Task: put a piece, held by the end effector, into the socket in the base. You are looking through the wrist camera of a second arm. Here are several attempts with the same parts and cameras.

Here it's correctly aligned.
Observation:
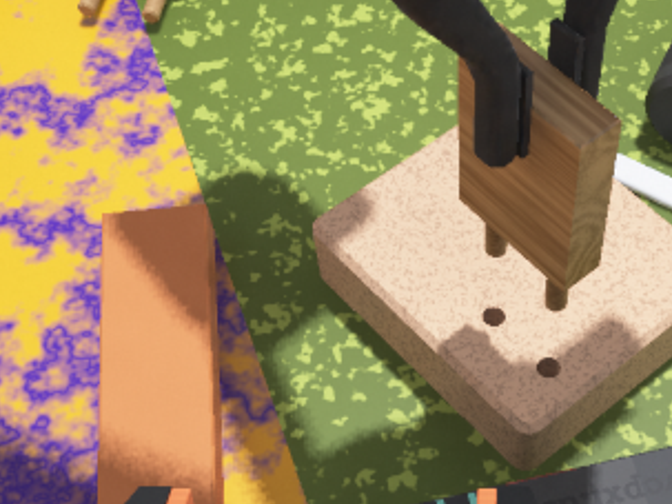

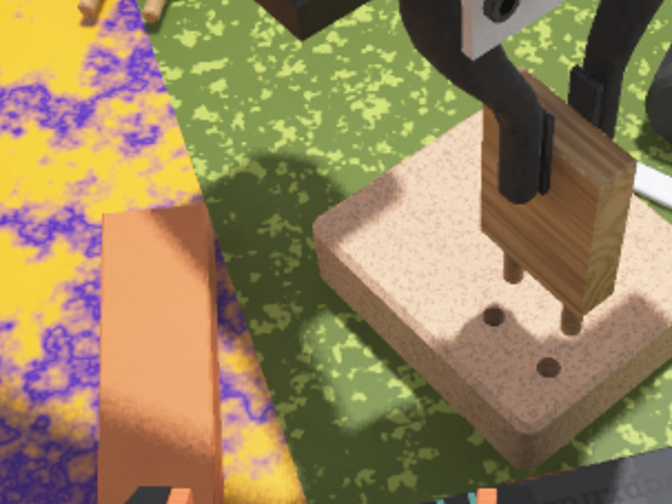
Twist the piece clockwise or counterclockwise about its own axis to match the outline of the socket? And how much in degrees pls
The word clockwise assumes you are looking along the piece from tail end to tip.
0°
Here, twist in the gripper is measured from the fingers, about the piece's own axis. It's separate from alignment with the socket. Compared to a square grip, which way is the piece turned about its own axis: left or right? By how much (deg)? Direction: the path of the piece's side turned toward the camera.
0°
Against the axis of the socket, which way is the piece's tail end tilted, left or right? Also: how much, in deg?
0°
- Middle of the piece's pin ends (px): [541, 302]
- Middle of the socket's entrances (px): [520, 341]

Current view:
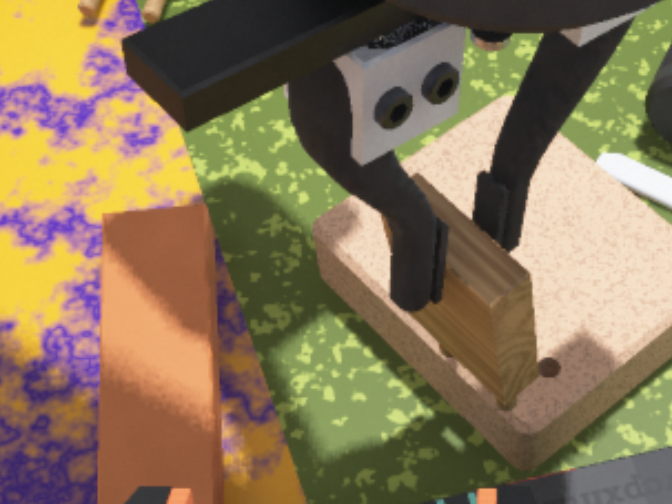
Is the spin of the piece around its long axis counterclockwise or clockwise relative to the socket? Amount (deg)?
0°
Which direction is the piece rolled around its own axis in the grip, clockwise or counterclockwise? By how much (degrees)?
0°
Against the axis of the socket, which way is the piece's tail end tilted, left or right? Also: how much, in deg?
Left, 5°
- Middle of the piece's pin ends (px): [478, 375]
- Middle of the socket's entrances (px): [520, 341]

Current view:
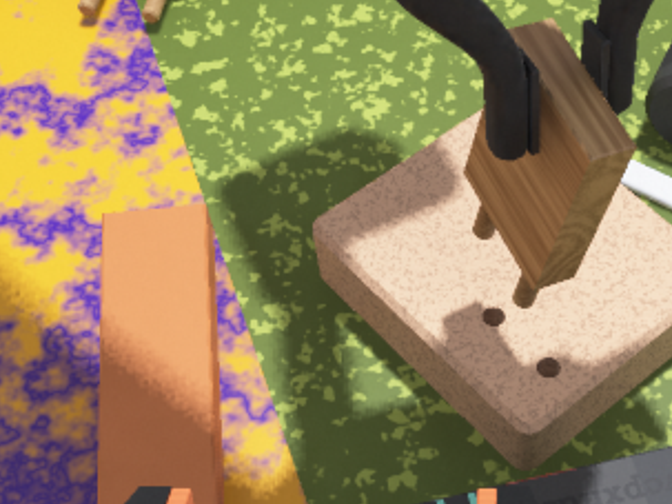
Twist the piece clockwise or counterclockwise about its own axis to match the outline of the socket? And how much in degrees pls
Counterclockwise, 14°
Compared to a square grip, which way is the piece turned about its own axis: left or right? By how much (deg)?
Left, 1°
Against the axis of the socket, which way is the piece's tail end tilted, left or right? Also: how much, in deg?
Right, 11°
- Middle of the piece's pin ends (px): [502, 266]
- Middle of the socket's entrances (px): [520, 341]

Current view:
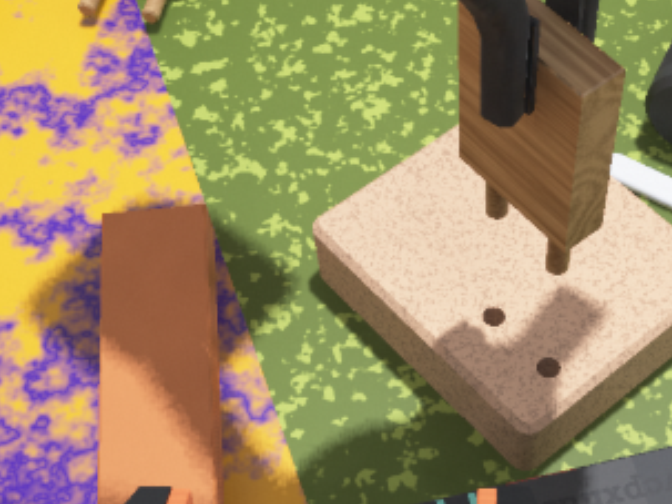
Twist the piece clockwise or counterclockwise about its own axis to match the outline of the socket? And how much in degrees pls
Counterclockwise, 1°
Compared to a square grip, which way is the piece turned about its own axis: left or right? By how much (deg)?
Left, 13°
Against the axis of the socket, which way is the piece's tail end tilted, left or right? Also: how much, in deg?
0°
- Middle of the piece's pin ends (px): [526, 239]
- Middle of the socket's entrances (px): [520, 341]

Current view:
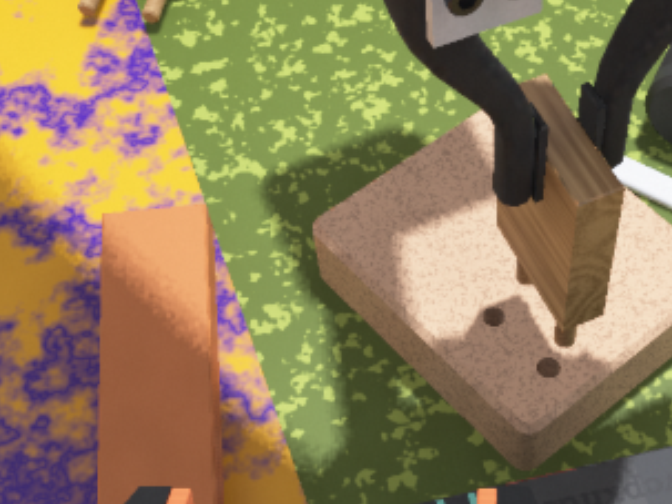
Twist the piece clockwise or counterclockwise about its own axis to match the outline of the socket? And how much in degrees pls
Counterclockwise, 16°
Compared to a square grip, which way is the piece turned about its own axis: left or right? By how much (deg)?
0°
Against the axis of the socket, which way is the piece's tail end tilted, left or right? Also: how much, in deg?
0°
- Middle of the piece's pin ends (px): [545, 308]
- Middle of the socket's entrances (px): [520, 341]

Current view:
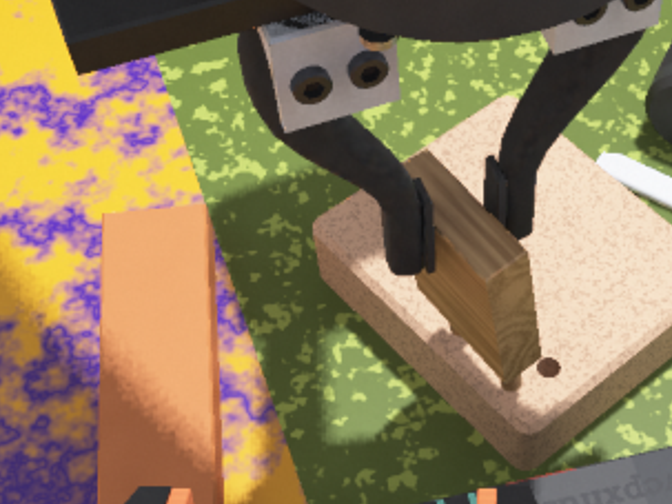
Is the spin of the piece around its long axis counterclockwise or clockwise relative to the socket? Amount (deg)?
Clockwise, 4°
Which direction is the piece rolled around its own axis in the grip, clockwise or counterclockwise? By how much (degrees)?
Counterclockwise, 15°
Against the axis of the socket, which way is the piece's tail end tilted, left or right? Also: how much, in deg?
Left, 6°
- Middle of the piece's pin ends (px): [486, 355]
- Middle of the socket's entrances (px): [520, 341]

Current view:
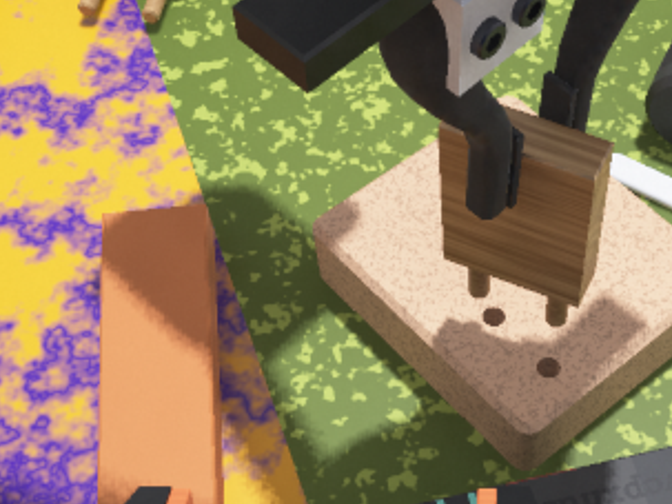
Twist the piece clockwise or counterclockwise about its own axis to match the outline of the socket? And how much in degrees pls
Clockwise, 24°
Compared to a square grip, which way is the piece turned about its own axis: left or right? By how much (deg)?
Right, 19°
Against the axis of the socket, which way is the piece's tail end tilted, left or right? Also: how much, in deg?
0°
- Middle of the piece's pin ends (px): [517, 305]
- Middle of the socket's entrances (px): [520, 341]
